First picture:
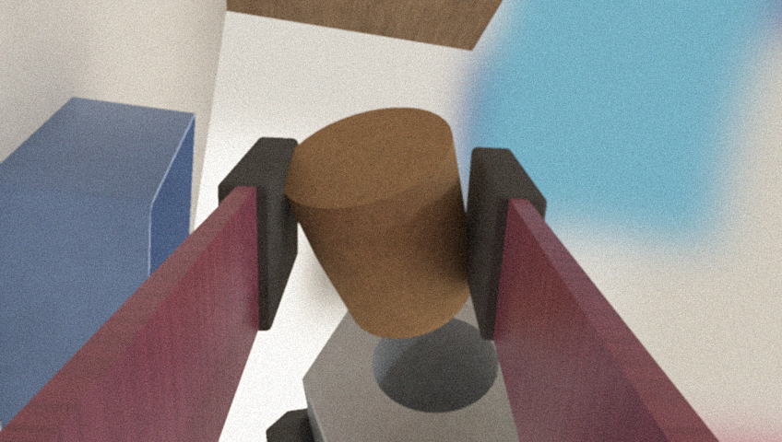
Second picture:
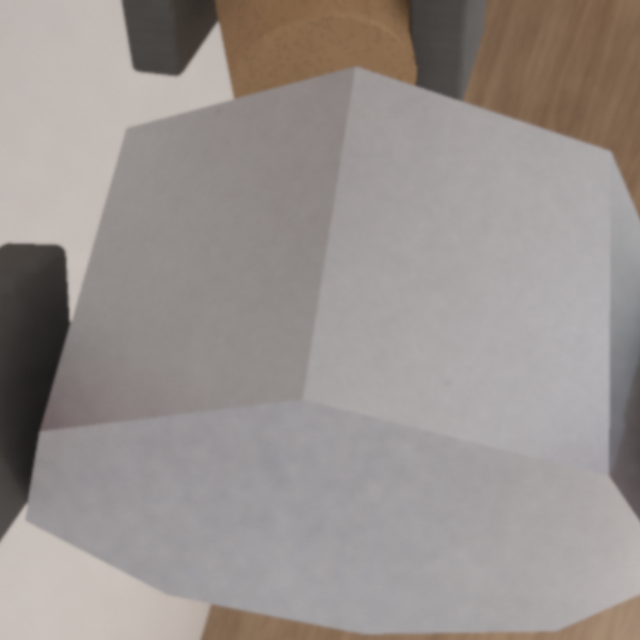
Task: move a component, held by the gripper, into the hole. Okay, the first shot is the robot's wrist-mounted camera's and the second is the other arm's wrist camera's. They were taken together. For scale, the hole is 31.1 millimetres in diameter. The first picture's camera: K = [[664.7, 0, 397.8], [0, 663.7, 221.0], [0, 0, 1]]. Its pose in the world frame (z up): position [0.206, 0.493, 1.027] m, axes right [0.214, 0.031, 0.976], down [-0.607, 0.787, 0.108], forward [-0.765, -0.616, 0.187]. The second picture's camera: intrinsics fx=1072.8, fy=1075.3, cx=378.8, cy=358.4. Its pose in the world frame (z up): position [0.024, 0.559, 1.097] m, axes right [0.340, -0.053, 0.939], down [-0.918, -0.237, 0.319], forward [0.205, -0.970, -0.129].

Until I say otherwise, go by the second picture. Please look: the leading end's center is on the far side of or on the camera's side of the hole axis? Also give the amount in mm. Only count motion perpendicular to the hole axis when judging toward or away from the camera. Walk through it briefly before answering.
The second picture: leading end at (324, 87), hole at (339, 286)
The first picture: leading end at (409, 291), hole at (434, 360)
Let g be the gap along the axis, d the offset away from the second picture's camera, and s the offset to the right in the second picture
s ≈ -6.5 mm
In the second picture it looks 28.0 mm out along the axis: 0.85 g - 0.53 d - 0.01 s = 28.0
In the first picture it looks 14.5 mm out along the axis: 0.66 g + 0.73 d + 0.16 s = 14.5
Solving: g = 29.5 mm, d = -5.4 mm
Answer: Camera's side, 5.4 mm
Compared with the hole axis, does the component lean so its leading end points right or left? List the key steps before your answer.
Leading end at (324, 87)
10 mm back along its center line: (319, 36)
If it were straight, that would be at (333, 36)
The difference has a component of 13.4 px left
At about 6.75 px/mm, that's 13.4 / 6.75 = 2.0 mm
Its back end leans asin(2.0 / 10) = 12° that way, so its leading end points right
Answer: Right
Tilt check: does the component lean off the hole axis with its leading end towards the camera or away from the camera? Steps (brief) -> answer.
Leading end at (324, 87)
10 mm back along its center line: (319, 36)
If it were straight, that would be at (333, 36)
The difference has a component of 1.6 px away from the camera
At about 4.92 px/mm, that's 1.6 / 4.92 = 0.3 mm
Its back end leans asin(0.3 / 10) = 2° that way, so its leading end points towards the camera
Answer: Towards
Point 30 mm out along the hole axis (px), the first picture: (433, 268)
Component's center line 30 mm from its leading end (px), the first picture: (372, 176)
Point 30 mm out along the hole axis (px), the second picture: (364, 117)
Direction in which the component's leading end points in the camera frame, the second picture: [0.09, 0.87, -0.48]
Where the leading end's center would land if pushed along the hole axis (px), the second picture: (295, 257)
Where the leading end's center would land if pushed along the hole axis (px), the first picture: (413, 382)
